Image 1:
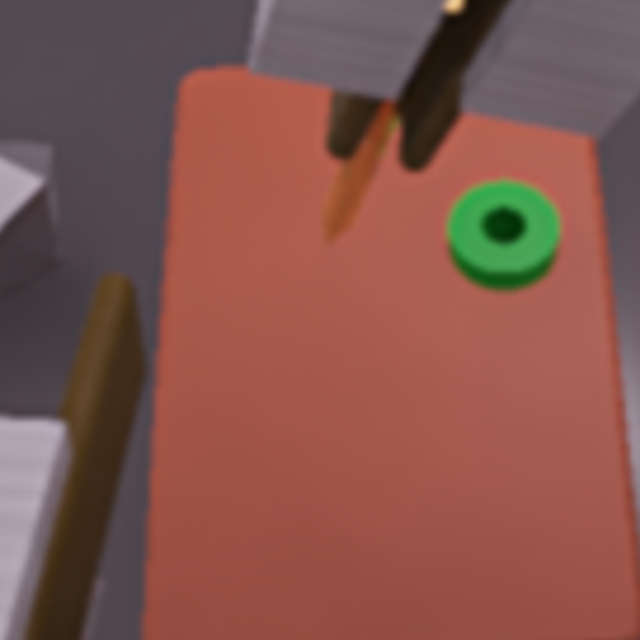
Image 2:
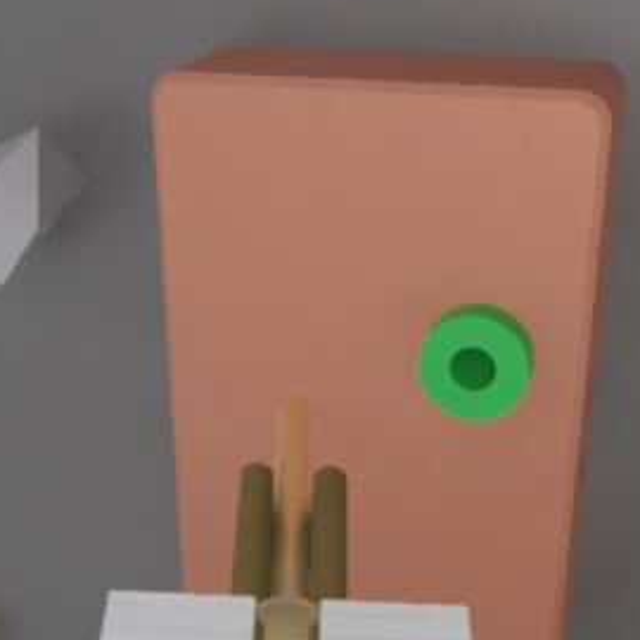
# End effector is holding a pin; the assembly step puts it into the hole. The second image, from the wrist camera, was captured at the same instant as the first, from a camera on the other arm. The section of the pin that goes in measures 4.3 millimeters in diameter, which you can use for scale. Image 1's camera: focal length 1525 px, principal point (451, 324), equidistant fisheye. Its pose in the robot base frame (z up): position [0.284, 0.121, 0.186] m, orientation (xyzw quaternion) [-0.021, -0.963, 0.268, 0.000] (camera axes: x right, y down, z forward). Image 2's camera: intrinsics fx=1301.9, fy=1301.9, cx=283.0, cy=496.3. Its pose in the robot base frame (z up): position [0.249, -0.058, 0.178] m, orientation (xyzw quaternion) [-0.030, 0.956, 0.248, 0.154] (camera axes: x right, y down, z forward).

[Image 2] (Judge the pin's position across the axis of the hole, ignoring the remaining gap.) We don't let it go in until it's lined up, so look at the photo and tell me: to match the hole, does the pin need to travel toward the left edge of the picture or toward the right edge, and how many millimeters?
Toward the right edge, 22 mm

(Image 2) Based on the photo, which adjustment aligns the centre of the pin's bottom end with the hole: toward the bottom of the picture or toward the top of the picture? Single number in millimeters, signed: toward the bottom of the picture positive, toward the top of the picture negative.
-5

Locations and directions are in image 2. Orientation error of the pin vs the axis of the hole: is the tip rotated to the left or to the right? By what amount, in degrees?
left, 16°

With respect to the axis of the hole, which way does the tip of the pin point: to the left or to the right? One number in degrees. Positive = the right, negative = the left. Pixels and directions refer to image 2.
-16

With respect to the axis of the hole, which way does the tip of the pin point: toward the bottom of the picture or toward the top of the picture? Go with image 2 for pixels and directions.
up

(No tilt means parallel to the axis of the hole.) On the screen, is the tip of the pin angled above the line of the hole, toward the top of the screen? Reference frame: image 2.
Yes
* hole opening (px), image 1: (504, 225)
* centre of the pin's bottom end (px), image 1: (327, 242)
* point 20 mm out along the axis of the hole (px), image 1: (506, 129)
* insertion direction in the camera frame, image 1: [0.01, 0.52, 0.86]
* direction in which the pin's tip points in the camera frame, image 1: [-0.27, 0.46, 0.84]
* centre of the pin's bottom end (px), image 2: (297, 393)
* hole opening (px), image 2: (472, 369)
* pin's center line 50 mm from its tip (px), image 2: (287, 626)
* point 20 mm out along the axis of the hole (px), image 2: (439, 435)
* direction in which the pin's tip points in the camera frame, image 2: [0.03, -0.53, 0.85]
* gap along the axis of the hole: 4 mm
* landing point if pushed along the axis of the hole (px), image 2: (306, 381)
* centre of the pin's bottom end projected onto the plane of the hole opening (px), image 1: (330, 260)

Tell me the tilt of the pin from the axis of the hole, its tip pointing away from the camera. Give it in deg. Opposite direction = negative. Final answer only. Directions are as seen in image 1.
3

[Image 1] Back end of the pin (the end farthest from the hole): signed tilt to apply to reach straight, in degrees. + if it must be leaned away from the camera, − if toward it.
3°
